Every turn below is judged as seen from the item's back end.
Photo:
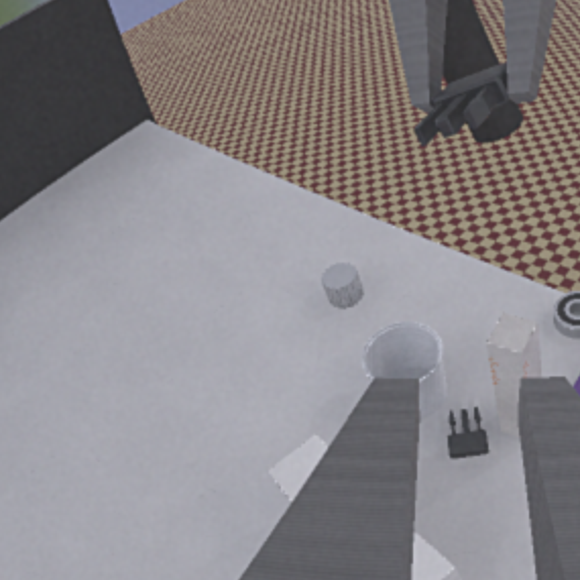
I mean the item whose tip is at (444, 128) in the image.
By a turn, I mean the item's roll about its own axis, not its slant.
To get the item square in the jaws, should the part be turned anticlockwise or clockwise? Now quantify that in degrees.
13.3° anticlockwise
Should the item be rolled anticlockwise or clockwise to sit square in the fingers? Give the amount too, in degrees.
13.3° anticlockwise
